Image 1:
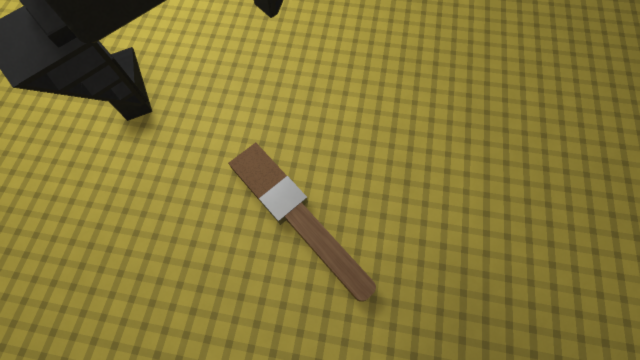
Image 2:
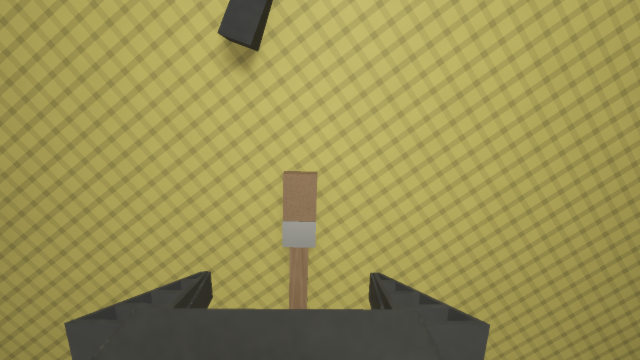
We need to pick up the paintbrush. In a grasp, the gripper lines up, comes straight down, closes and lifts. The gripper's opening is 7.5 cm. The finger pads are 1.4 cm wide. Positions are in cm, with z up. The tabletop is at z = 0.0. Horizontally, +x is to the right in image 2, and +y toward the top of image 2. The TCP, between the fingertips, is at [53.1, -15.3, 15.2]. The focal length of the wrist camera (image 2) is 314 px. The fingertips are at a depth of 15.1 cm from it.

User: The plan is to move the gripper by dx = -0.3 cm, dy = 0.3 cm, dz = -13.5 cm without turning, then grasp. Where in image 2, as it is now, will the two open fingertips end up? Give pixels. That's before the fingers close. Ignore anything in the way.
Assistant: [256, 194] and [340, 195]

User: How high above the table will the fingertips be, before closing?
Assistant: 1.7 cm

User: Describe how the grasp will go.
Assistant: The fingers miss it, and close on air.

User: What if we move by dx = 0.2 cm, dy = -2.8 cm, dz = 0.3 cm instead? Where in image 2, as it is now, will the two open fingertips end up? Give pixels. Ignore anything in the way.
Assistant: [219, 338] and [371, 338]
